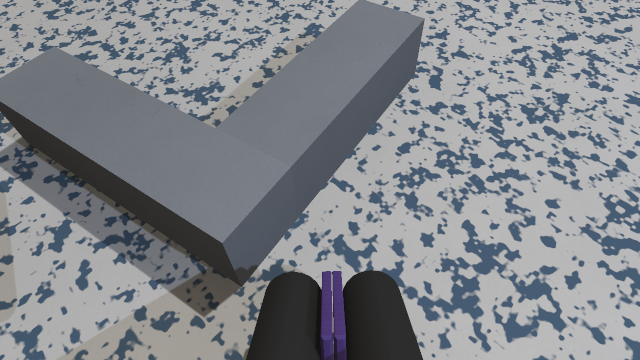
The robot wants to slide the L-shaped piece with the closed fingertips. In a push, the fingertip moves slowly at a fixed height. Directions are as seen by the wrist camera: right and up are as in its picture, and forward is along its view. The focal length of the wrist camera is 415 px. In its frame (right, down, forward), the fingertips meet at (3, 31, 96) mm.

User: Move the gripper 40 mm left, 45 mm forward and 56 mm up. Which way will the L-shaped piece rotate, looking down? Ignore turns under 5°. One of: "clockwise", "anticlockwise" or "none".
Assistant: clockwise
